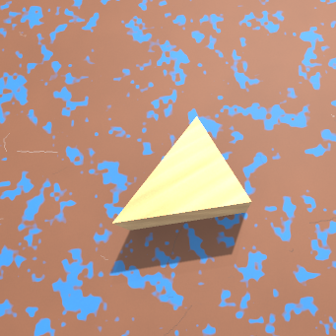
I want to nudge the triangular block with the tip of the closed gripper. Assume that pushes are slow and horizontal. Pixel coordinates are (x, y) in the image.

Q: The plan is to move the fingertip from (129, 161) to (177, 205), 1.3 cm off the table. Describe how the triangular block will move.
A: It slides, and turns counterclockwise by about 35° (seen from above).
